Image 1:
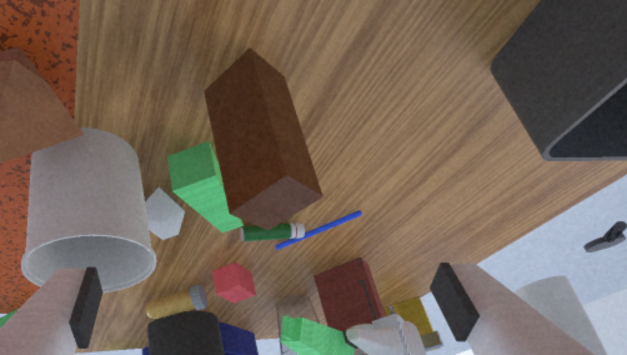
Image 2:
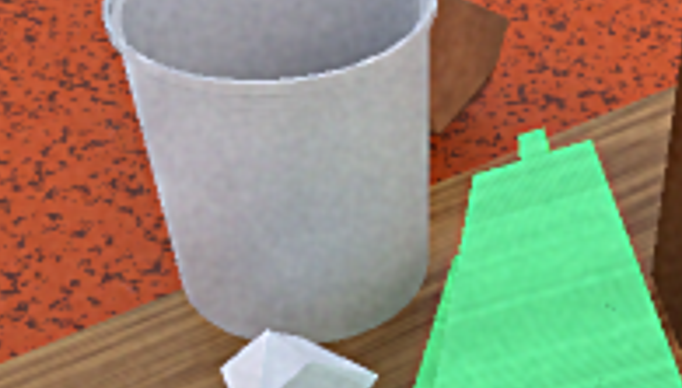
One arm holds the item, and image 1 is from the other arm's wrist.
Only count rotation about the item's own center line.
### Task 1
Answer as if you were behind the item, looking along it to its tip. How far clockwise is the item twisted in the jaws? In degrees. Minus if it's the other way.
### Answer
-18
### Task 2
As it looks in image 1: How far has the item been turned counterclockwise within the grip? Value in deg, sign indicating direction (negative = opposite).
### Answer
-18
